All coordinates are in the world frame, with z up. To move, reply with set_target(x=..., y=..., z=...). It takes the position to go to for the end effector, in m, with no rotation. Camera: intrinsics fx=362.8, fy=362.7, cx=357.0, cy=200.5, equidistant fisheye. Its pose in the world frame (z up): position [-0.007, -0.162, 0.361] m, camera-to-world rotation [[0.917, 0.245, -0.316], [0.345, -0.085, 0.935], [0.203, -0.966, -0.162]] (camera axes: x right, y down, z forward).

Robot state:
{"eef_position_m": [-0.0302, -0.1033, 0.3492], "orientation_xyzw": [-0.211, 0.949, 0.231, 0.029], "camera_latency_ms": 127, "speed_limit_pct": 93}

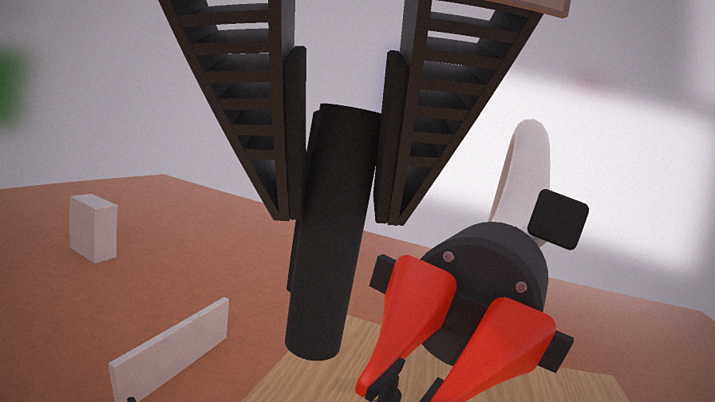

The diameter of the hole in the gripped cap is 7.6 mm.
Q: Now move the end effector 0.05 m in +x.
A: set_target(x=0.0198, y=-0.1033, z=0.3492)
